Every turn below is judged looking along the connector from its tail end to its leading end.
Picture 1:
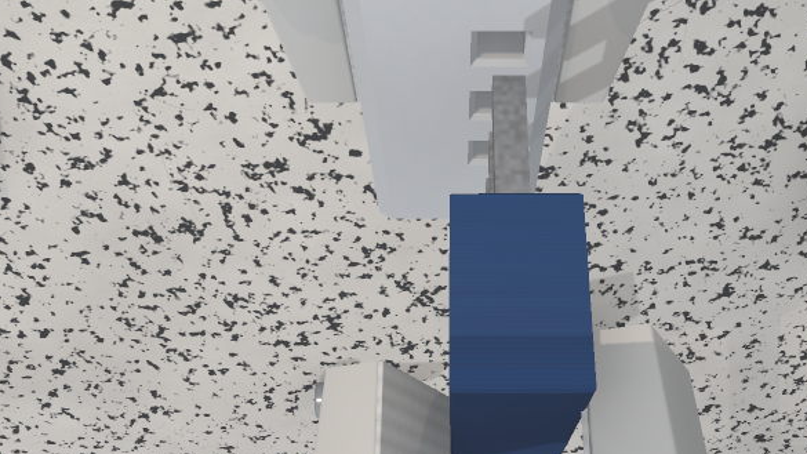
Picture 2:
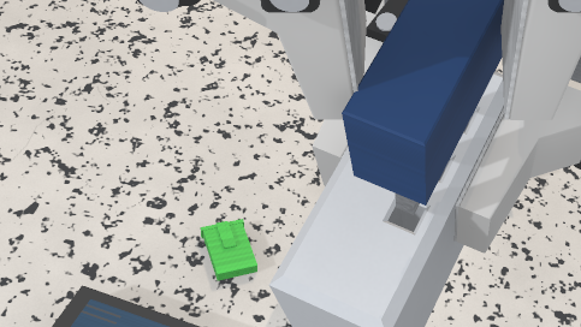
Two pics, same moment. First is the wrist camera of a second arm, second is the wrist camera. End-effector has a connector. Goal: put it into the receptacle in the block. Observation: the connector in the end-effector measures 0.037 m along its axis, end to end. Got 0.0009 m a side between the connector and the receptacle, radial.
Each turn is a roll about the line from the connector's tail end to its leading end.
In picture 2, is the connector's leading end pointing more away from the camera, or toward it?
away

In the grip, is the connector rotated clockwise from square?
yes
